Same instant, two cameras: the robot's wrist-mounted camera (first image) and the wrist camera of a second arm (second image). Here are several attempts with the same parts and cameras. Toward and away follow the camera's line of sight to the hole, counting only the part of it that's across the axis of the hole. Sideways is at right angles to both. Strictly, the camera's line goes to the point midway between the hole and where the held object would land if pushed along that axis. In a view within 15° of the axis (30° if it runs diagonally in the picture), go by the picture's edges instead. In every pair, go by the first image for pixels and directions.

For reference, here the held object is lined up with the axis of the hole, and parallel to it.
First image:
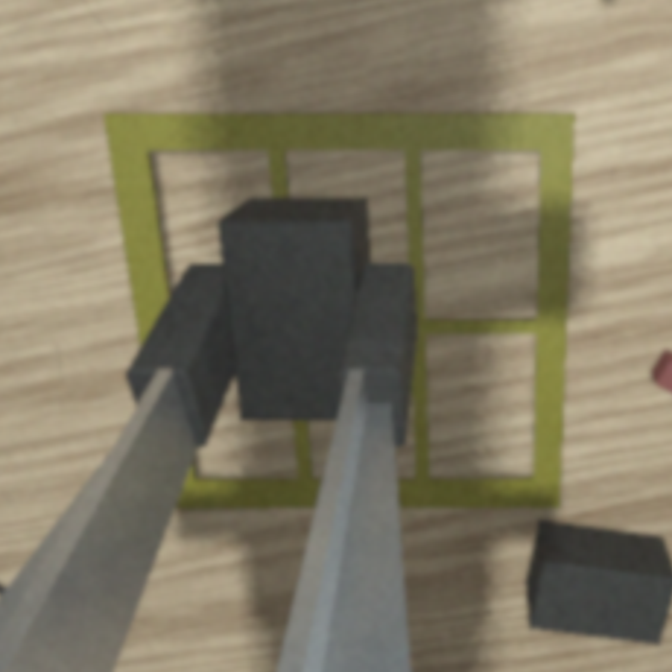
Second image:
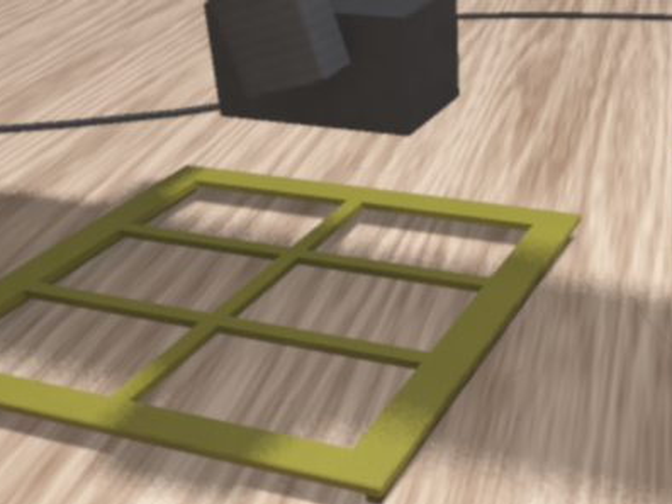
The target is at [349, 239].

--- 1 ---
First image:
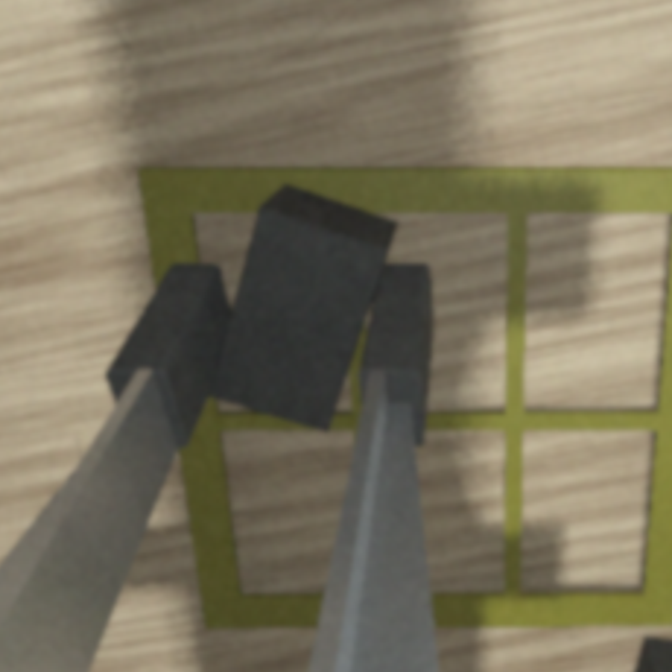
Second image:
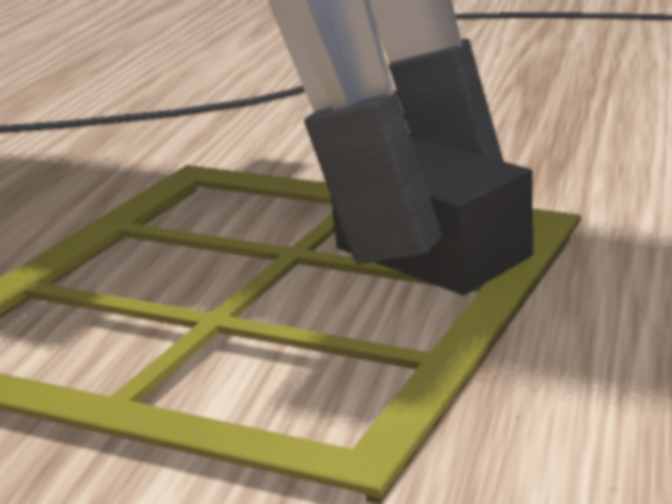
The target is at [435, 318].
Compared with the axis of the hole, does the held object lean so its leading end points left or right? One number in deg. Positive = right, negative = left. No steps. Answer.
-1
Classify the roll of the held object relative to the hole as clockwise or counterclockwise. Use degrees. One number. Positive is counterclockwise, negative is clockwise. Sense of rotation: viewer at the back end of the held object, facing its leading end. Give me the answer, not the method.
-20
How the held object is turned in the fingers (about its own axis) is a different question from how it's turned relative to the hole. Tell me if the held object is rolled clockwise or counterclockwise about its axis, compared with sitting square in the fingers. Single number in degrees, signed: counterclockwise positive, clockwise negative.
-20
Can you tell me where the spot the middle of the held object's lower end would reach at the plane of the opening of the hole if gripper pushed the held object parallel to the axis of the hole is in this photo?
[317, 287]

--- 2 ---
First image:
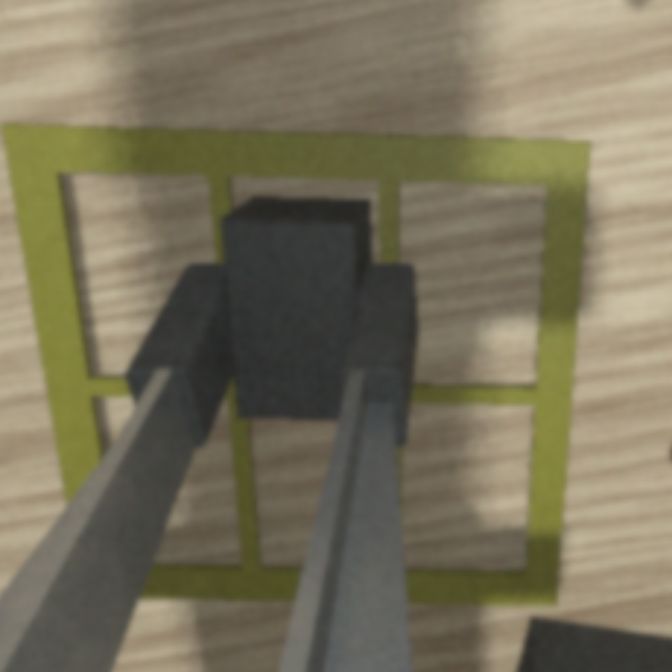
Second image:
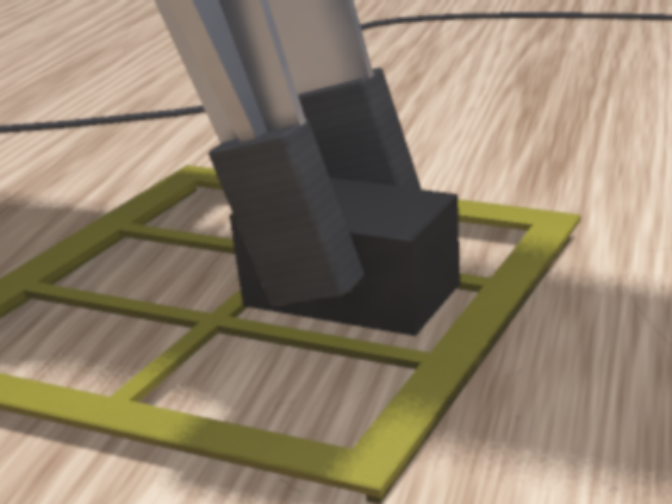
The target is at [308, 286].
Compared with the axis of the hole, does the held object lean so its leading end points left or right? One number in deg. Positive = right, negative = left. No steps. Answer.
0
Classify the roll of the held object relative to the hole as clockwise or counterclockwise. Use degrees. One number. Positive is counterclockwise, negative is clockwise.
0
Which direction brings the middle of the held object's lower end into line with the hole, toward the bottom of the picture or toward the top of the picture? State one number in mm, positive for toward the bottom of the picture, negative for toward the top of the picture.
0
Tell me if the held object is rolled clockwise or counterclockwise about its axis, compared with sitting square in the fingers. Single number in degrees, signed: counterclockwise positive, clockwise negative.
-2
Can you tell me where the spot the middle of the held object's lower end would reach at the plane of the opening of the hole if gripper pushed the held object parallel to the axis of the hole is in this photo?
[318, 286]
